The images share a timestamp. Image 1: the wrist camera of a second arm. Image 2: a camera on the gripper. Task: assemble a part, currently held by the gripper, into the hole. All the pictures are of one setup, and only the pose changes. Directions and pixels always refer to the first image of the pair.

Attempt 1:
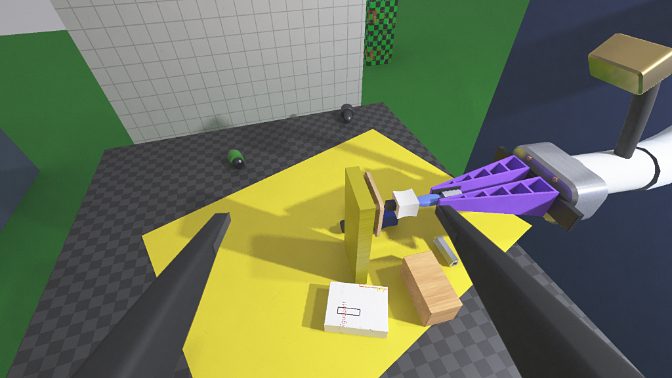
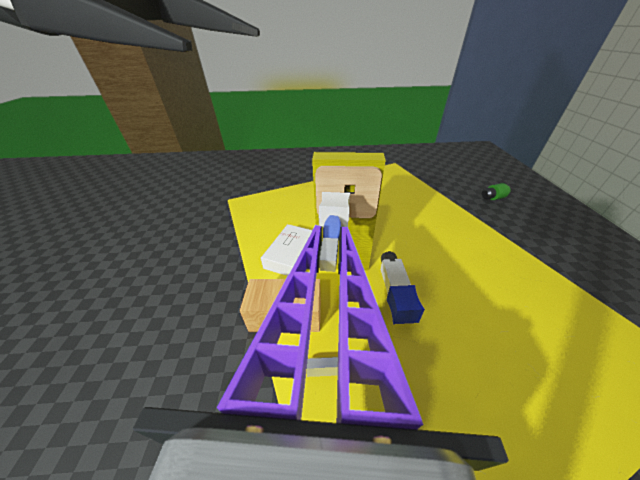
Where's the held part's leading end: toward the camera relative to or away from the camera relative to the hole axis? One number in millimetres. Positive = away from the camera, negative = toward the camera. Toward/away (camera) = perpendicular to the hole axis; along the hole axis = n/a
-5.7

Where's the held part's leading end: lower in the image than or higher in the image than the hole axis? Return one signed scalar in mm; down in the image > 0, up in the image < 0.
8.6

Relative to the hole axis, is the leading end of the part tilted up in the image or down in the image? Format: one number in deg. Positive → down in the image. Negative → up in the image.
-1
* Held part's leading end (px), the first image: [386, 206]

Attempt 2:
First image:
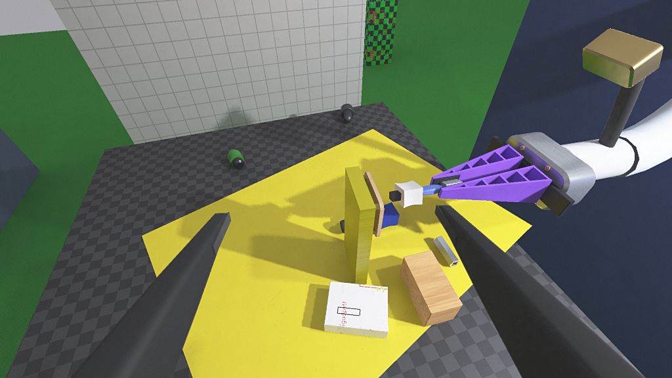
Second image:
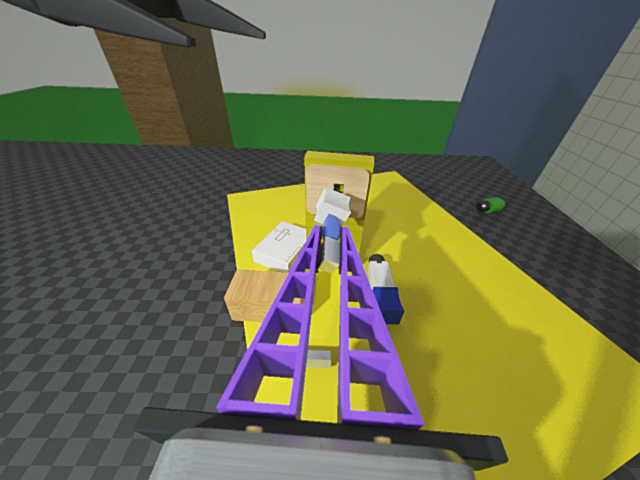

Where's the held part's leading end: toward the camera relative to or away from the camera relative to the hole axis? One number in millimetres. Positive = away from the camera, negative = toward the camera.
-3.7

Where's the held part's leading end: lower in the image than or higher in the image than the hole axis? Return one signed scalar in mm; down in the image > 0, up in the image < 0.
0.6

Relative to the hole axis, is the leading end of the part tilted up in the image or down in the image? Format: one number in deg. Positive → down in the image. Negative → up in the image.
1
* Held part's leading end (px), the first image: [390, 196]
